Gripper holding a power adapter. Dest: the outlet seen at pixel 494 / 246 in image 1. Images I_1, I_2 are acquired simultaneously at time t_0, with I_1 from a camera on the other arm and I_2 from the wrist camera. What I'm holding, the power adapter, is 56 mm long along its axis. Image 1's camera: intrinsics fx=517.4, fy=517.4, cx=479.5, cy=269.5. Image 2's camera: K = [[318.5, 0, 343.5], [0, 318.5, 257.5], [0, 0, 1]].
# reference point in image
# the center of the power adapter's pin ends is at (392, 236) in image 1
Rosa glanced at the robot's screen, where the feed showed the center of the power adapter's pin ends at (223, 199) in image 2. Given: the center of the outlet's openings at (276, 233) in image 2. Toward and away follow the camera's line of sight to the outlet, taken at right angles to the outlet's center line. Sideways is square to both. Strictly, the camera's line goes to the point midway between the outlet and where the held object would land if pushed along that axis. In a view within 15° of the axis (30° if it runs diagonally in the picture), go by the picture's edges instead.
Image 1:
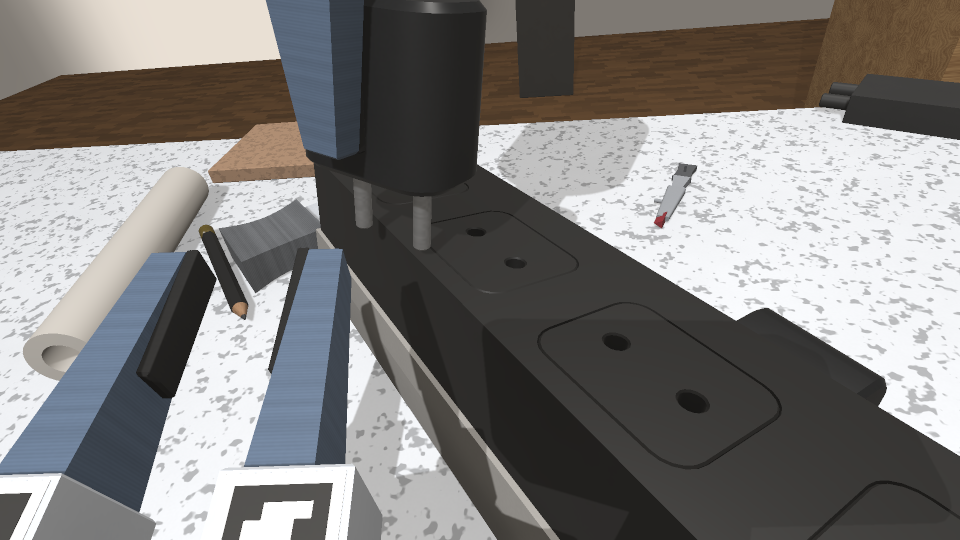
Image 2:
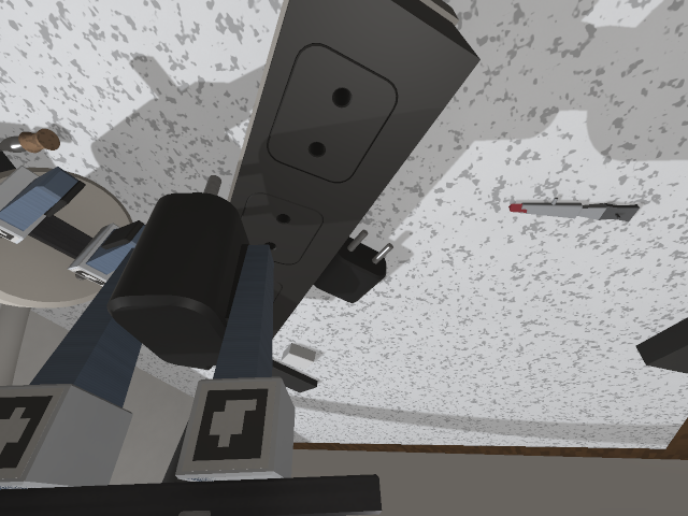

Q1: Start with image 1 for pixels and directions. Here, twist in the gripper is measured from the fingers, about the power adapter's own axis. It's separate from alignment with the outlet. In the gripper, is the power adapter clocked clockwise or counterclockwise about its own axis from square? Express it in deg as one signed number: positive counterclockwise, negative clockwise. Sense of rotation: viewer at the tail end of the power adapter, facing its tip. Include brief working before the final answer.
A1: Across its tip, its midline runs from (358, 223) to (428, 249)
Square in the fingers, that would run from (358, 223) to (428, 249)
So it's rolled about 0°
So: 0
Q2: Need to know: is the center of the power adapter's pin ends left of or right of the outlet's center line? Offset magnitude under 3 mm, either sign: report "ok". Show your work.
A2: Tip at (392, 236), outlet at (494, 246)
Gap along the axis ≈ 2.7 mm
Pushed straight in, it lands at (392, 245)
Its miss has a component of 102.0 px left
Scale that way ≈ 3.79 px/mm
Offset = 102.0 / 3.79 = 26.9 mm
So: left
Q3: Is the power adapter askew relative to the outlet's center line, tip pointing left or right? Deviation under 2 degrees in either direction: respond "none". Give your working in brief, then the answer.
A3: Tip at (392, 236)
50 mm back along its center line: (387, 23)
If it were straight, that would be at (385, 23)
The difference has a component of 1.5 px right
At about 4.85 px/mm, that's 1.5 / 4.85 = 0.3 mm
Its tail end leans asin(0.3 / 50) = 0° that way
So: none
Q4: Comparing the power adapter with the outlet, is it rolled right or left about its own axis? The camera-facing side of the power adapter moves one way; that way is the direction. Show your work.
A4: Across its tip, its midline runs from (358, 223) to (428, 249)
Matched to the outlet, that would run from (374, 218) to (412, 256)
So it's rolled about 26° right
So: right
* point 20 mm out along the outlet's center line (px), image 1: (500, 175)
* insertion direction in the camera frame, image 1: [-0.06, 0.85, 0.52]
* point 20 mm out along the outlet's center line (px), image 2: (271, 270)
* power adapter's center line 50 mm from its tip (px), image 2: (187, 321)
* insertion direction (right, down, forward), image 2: [-0.03, -0.78, 0.62]
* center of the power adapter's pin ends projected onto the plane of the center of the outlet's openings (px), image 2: (224, 195)
